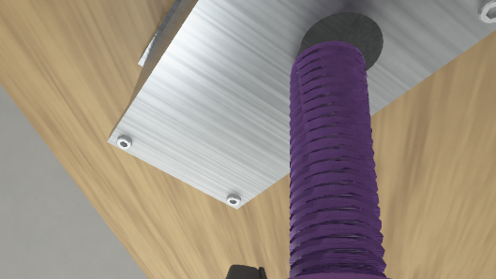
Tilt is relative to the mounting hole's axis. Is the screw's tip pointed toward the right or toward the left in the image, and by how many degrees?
Toward the left, 4°
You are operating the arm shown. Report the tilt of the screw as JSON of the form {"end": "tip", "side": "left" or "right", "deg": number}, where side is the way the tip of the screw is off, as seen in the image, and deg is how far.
{"end": "tip", "side": "left", "deg": 4}
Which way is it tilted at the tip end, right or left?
left
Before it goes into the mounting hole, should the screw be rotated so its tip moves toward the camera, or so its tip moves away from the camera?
It should be rotated so its tip moves away from the camera.
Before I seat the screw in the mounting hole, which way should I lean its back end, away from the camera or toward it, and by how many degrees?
Toward the camera, by 5 degrees.
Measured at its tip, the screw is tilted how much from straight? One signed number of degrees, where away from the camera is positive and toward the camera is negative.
-5°
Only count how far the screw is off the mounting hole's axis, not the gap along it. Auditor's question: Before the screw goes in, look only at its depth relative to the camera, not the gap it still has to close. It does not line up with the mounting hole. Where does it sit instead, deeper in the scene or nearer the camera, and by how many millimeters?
Deeper in the scene, 4.9 mm
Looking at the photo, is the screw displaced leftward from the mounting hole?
Yes
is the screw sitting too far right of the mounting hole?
no
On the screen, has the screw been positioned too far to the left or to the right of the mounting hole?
It has been positioned too far to the left.
